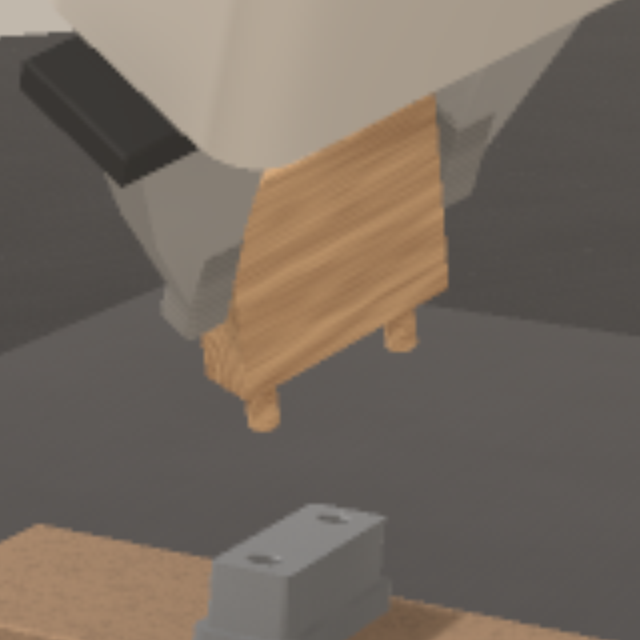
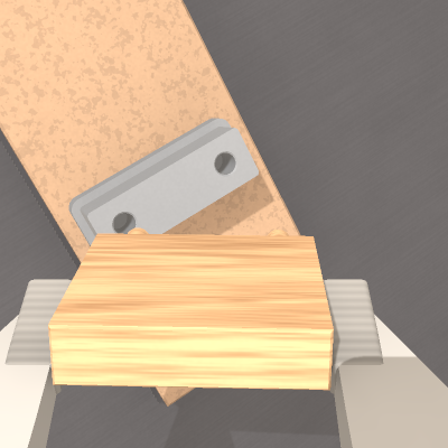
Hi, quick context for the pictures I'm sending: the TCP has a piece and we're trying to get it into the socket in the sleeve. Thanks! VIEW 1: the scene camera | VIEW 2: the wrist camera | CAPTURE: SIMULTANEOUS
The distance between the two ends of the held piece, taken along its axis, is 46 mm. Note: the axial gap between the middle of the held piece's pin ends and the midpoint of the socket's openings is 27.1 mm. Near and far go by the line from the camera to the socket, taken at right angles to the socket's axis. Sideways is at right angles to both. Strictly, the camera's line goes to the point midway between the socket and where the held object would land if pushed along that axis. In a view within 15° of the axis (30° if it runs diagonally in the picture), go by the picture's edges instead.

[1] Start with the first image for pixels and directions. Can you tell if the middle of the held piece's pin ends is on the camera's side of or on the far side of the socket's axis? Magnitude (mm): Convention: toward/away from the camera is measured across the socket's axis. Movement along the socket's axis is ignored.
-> Camera's side, 5.3 mm
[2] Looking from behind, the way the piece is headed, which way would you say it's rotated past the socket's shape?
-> Clockwise.
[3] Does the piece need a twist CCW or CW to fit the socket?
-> It needs a 27° twist CCW.
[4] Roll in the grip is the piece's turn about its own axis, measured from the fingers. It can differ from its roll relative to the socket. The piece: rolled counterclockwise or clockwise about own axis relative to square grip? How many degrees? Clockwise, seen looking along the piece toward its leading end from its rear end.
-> 0°
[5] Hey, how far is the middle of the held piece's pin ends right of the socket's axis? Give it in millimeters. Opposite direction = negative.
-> 3.1
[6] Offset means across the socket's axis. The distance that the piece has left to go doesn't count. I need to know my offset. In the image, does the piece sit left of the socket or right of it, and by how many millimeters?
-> Right of it, 3.1 mm
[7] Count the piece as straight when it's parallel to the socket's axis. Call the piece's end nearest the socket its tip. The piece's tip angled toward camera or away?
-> away
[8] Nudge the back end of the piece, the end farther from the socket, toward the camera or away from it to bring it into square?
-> Away from it
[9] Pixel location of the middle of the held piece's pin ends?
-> (333, 385)
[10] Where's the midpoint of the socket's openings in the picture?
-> (300, 538)
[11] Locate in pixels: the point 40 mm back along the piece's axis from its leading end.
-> (312, 170)
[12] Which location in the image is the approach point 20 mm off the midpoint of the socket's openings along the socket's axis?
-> (310, 418)
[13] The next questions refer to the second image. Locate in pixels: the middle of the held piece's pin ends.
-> (208, 238)
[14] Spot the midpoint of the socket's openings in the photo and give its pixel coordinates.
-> (176, 193)
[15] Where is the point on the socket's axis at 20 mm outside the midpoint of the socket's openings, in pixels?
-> (202, 204)
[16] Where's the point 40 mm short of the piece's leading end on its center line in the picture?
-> (193, 337)
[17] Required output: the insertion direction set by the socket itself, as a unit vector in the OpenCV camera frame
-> [-0.34, -0.11, 0.94]
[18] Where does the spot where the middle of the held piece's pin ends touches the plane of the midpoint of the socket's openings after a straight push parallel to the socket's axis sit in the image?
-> (172, 219)
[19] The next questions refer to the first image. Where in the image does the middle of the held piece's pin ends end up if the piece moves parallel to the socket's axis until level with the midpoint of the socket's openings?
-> (319, 549)
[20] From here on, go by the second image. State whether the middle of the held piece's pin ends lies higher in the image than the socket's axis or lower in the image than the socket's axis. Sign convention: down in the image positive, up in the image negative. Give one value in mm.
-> 5.9
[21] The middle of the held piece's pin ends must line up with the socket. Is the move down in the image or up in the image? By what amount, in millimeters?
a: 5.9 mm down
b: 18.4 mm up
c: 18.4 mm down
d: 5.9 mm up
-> d
